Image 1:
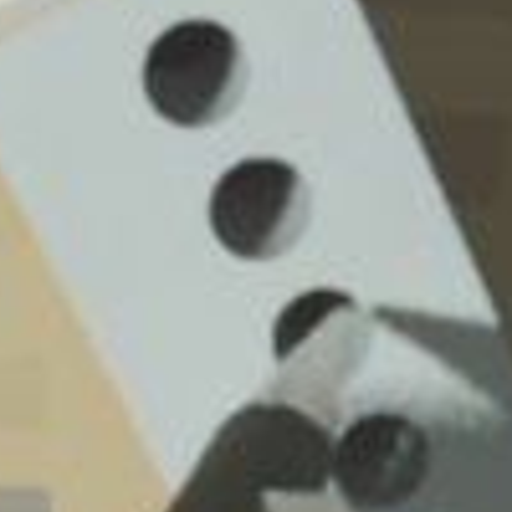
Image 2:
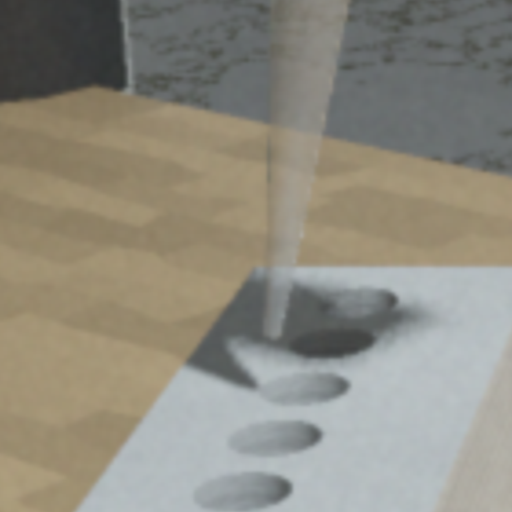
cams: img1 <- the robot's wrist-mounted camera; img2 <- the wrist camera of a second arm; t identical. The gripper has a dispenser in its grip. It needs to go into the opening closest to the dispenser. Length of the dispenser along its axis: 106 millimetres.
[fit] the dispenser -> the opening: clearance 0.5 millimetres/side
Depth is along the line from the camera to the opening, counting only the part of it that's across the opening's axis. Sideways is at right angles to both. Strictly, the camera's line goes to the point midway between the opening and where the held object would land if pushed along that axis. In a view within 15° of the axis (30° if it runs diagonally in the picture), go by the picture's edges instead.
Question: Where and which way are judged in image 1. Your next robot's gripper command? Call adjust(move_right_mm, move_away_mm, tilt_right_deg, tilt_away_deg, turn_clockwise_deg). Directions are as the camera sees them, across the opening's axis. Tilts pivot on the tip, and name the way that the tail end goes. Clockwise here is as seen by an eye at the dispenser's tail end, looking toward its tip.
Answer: adjust(-2.6, 3.0, 11, 7, 0)
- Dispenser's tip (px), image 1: [341, 318]
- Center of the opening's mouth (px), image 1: [321, 337]
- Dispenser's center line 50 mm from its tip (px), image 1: [270, 461]
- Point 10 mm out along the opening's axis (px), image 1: [333, 362]
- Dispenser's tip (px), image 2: [272, 333]
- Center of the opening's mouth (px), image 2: [305, 388]
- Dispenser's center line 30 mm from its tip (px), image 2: [298, 96]
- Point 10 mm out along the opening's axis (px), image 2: [299, 307]
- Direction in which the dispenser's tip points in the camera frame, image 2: [-0.14, 0.91, 0.40]
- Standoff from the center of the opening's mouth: 8 mm
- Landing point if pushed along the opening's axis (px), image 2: [277, 398]
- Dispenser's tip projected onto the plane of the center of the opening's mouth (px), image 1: [332, 300]

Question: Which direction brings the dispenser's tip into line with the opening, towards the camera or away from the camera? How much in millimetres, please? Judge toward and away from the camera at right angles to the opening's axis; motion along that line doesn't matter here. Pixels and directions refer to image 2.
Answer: Away, 2 mm

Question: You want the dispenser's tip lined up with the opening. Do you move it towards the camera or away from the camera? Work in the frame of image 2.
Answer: Away
